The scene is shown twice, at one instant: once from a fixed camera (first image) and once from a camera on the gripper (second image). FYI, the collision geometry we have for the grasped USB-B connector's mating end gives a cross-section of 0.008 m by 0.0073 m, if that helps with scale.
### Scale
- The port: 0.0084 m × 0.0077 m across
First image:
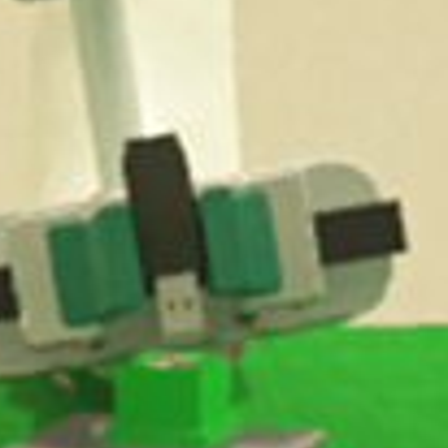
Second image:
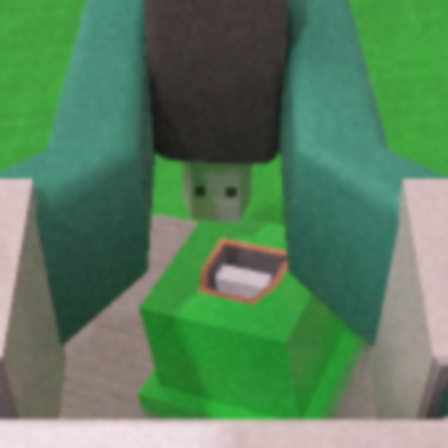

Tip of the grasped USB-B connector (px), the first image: [184, 333]
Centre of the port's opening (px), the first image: [172, 360]
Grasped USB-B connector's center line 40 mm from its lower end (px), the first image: [151, 142]
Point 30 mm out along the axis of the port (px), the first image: [173, 217]
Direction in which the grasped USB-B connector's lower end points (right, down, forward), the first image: [0.17, 0.99, 0.00]
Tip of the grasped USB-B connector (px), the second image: [217, 197]
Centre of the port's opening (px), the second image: [242, 271]
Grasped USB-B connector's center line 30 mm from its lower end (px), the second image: [217, 9]
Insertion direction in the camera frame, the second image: [0.16, 0.86, 0.49]
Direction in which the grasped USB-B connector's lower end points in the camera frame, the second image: [0.00, 0.73, 0.68]
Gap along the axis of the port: 6.7 mm
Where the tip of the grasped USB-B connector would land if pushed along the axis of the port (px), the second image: [226, 240]
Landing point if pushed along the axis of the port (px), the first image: [184, 365]
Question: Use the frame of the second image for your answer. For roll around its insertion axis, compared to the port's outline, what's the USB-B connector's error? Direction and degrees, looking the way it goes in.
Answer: Counterclockwise 21°
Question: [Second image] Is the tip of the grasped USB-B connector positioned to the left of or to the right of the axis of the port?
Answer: Left
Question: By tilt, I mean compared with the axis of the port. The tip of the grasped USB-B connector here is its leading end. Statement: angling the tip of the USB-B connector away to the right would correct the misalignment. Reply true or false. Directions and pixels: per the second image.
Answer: true
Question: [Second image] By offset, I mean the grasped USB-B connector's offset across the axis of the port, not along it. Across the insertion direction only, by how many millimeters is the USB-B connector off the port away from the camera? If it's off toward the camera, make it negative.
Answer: +6.1 mm
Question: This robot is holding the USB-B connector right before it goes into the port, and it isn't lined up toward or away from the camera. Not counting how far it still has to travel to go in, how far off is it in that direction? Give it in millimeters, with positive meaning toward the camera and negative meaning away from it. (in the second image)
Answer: -6.1 mm
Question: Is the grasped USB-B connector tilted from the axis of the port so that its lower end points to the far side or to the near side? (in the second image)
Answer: Far side
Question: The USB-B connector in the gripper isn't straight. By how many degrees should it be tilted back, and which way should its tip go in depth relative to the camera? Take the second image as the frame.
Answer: 14°, tip toward the camera
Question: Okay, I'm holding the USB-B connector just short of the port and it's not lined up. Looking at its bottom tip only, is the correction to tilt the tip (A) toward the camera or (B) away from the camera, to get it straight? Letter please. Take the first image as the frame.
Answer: B
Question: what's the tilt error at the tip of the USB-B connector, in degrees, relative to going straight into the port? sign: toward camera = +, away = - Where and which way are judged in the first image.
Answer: +13°
